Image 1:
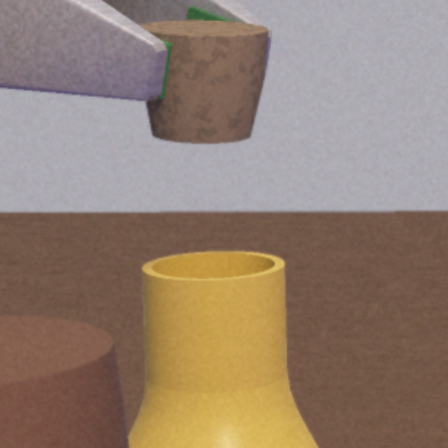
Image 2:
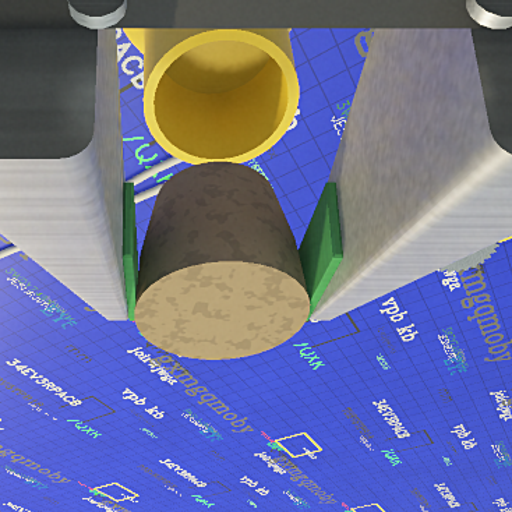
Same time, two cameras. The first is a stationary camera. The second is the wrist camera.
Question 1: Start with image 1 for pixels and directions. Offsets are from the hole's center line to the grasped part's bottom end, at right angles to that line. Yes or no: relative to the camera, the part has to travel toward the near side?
No
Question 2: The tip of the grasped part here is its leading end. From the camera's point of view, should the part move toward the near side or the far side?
Toward the far side.
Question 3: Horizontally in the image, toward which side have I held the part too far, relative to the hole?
The left.
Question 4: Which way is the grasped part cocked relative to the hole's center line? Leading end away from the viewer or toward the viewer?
away
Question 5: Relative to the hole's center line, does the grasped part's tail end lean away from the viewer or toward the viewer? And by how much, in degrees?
2° toward
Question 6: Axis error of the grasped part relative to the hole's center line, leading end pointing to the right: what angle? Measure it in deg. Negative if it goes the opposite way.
-3
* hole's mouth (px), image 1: [213, 265]
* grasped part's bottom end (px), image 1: [201, 134]
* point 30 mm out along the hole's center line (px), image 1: [210, 148]
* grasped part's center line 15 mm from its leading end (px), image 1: [202, 75]
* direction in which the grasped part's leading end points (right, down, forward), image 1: [-0.03, 0.99, 0.13]
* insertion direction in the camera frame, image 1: [0.02, 1.00, 0.09]
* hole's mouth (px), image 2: [220, 105]
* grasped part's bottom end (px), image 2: [214, 207]
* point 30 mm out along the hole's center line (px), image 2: [228, 194]
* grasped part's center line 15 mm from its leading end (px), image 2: [218, 265]
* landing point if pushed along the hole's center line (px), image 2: [207, 104]
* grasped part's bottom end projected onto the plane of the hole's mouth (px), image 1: [205, 267]
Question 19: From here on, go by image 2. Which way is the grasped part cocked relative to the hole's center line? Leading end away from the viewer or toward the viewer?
toward
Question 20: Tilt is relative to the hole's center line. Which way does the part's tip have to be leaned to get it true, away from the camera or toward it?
Away
